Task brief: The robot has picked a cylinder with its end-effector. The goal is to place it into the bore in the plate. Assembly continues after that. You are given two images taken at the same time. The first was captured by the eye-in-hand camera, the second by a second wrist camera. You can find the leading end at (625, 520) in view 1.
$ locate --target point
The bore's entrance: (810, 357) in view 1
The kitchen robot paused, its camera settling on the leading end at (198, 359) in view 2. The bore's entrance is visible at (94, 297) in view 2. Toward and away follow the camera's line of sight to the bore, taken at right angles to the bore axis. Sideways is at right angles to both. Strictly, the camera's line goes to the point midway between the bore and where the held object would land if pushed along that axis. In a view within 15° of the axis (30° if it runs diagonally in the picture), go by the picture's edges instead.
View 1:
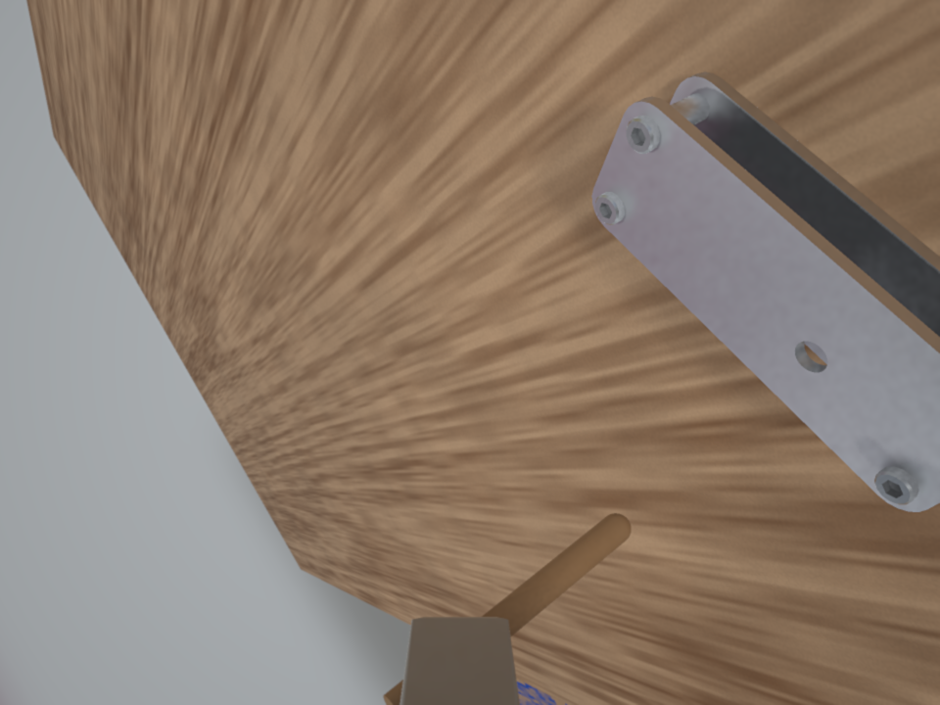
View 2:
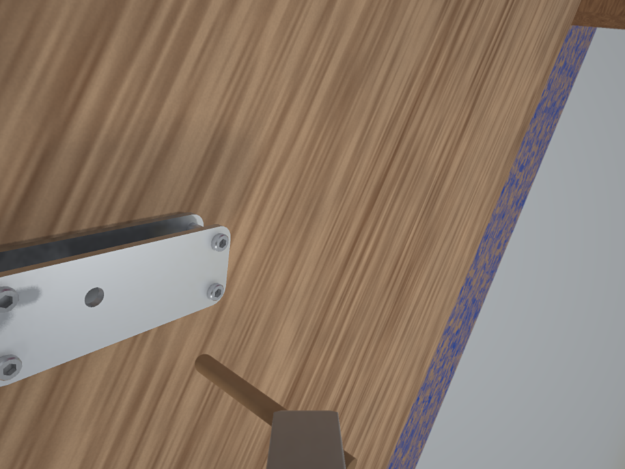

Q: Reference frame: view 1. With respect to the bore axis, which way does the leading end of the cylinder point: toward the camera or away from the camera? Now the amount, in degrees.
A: Away, 2 degrees
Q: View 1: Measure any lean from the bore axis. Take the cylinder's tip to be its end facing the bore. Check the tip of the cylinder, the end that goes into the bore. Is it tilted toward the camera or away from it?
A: Away from it
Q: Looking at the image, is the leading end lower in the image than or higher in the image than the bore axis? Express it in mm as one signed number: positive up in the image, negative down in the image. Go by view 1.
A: -2.1
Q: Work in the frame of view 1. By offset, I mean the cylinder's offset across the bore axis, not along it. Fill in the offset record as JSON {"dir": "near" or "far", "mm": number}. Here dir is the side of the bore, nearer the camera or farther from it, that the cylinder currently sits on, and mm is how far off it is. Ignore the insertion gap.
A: {"dir": "far", "mm": 3.6}
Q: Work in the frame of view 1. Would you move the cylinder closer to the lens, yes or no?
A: Yes
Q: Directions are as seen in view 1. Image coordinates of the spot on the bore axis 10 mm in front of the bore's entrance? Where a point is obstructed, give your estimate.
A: (773, 385)
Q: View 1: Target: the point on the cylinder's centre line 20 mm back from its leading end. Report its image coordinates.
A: (523, 603)
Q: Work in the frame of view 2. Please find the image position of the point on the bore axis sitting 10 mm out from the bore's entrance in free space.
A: (115, 311)
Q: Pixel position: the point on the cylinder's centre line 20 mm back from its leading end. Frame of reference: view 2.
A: (263, 406)
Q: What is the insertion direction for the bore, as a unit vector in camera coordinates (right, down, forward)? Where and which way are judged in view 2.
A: [-0.78, -0.31, 0.54]
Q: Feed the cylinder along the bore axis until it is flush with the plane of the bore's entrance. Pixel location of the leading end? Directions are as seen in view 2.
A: (88, 286)
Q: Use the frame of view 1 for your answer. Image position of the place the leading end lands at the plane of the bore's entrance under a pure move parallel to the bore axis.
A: (807, 376)
